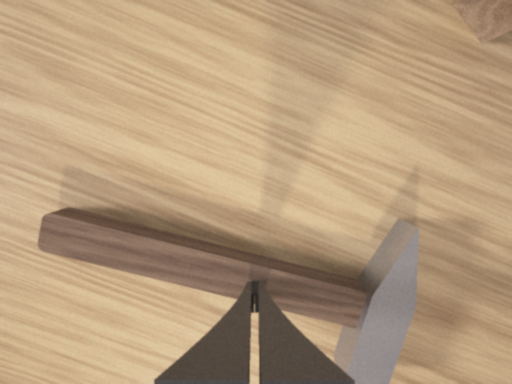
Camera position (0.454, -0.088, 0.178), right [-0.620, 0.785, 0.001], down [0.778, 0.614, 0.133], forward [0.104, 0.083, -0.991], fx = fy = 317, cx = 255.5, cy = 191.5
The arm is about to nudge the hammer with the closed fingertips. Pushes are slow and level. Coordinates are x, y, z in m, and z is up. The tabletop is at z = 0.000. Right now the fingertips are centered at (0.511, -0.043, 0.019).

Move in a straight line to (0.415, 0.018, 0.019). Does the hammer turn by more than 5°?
Yes.
